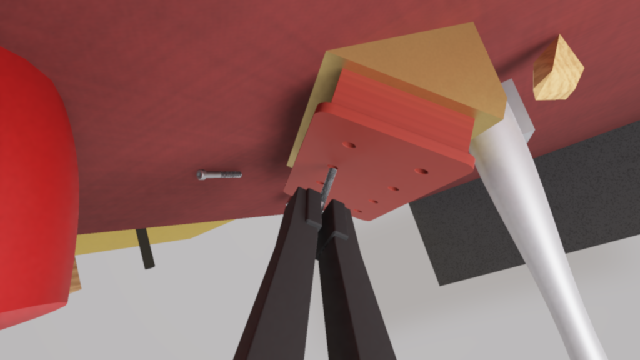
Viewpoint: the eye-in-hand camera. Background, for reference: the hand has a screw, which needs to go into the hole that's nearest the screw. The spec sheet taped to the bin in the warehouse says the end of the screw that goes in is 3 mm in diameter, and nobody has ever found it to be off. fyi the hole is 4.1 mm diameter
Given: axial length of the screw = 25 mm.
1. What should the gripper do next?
Shift the screw 0.5 mm to the left and 2.3 mm further from the camera. Then push it straight in.
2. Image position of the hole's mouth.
(332, 167)
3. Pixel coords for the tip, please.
(333, 169)
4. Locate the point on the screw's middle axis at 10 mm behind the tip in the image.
(324, 193)
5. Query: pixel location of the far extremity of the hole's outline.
(331, 168)
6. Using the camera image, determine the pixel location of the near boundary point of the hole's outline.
(333, 165)
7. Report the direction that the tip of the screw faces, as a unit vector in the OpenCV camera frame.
[0.32, -0.90, 0.30]
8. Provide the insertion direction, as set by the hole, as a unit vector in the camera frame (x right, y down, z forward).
[0.29, -0.91, 0.29]
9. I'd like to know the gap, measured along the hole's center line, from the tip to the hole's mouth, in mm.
1.5 mm
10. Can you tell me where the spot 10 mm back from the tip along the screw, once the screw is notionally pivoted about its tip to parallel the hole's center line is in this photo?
(325, 193)
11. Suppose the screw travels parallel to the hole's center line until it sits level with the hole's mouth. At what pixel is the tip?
(334, 165)
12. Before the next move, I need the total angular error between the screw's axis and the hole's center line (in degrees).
2°
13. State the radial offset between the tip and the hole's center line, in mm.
2.3 mm
